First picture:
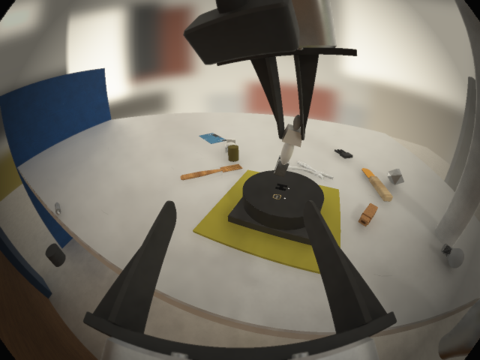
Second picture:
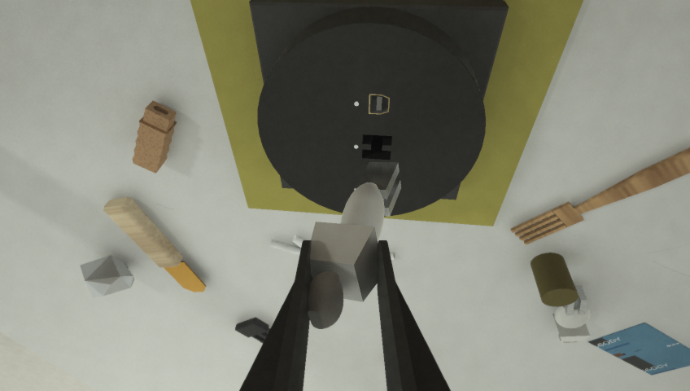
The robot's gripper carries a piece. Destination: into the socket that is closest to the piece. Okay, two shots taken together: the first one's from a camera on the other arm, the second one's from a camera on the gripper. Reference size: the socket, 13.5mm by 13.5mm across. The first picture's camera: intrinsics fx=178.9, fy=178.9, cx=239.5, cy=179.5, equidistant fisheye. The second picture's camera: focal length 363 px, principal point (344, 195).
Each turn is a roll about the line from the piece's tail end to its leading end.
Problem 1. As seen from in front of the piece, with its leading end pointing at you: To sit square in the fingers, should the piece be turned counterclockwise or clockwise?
Counterclockwise
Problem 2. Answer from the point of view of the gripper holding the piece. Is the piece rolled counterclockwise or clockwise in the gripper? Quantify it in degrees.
11.6° counterclockwise
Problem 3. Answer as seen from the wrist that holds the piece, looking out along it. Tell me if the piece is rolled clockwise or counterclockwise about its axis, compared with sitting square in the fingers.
Counterclockwise
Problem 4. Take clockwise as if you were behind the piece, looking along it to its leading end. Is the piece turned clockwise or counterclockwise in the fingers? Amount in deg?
11.6° counterclockwise
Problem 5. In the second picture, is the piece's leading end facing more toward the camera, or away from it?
Away
